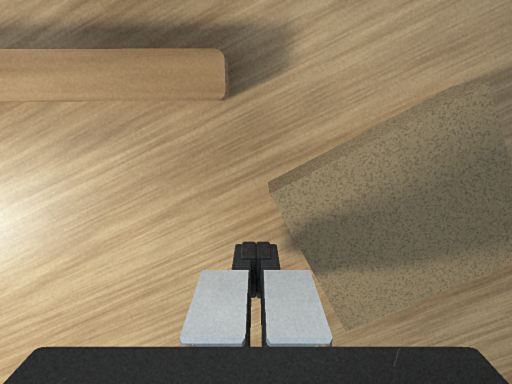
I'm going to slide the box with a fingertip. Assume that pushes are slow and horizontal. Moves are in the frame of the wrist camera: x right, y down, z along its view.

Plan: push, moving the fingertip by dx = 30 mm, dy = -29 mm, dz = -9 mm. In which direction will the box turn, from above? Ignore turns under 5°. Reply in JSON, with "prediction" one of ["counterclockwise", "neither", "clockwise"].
{"prediction": "clockwise"}

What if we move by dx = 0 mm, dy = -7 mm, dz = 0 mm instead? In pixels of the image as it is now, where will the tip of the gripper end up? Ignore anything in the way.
(256, 246)
